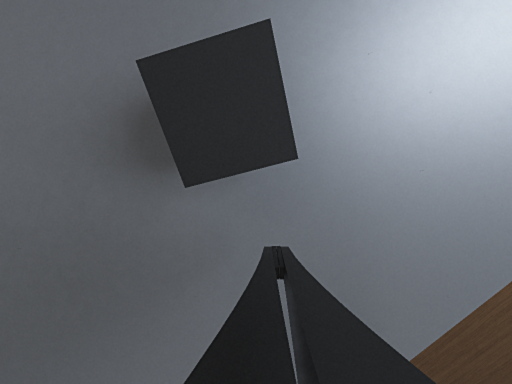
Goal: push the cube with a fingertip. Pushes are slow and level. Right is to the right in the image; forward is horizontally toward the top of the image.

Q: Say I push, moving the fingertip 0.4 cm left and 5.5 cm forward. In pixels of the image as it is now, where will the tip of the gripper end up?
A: (270, 146)

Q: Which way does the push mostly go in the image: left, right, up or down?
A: up

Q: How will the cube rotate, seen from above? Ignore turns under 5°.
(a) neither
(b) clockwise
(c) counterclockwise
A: c

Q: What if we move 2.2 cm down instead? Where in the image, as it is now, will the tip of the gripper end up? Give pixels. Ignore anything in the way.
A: (272, 230)

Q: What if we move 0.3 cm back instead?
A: (275, 256)

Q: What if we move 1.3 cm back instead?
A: (275, 271)

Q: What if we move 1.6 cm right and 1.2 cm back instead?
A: (304, 269)

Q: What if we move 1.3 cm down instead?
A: (273, 238)

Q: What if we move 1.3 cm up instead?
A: (278, 267)
